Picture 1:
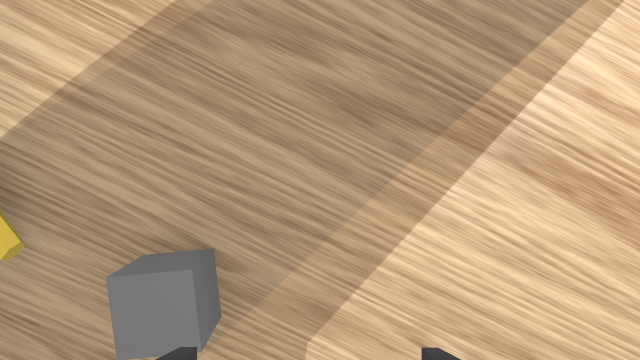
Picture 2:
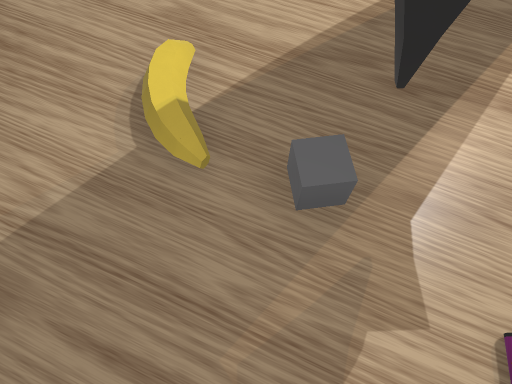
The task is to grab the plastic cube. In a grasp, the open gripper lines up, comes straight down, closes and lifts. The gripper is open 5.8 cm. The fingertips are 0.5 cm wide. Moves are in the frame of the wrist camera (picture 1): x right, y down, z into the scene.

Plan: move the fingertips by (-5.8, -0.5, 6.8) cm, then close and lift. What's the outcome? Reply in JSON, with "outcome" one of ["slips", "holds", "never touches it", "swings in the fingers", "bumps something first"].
{"outcome": "holds"}

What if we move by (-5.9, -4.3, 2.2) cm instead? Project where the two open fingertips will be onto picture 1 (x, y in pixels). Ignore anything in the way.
(31, 186) and (216, 188)
